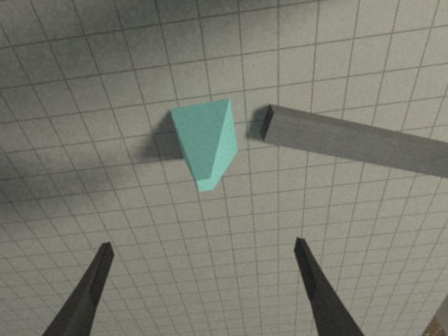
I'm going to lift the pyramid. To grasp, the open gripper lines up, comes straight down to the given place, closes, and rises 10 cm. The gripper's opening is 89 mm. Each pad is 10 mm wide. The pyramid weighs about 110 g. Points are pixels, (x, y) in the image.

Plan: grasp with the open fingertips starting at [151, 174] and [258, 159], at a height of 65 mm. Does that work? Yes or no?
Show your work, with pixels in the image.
Way in: clear.
The fingers overlap it by 25 mm from their tips.
Width at the pads: 23 mm
Once gripped, the pads press on it about 15° from head-on.
Weight: about 110 g
Center of mass: [205, 144], 1 mm horizontally from the middle of where it's gripped
The pads can hold that.
Answer: Yes
